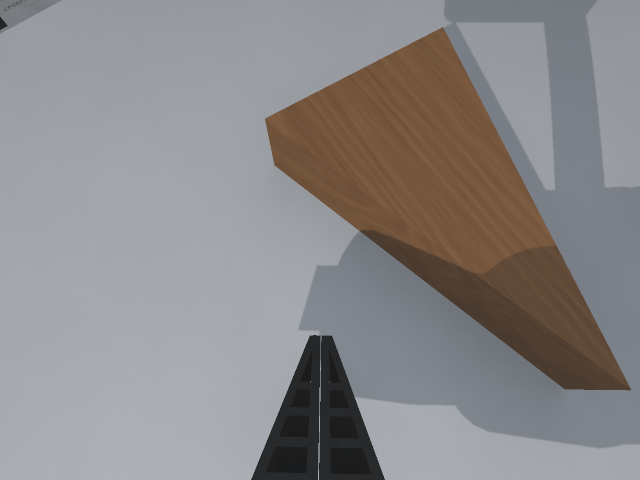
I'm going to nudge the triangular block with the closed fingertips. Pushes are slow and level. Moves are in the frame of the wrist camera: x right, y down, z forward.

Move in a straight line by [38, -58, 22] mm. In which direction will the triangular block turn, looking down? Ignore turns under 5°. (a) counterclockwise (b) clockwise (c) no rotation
c

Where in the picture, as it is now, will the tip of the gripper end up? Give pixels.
[429, 161]
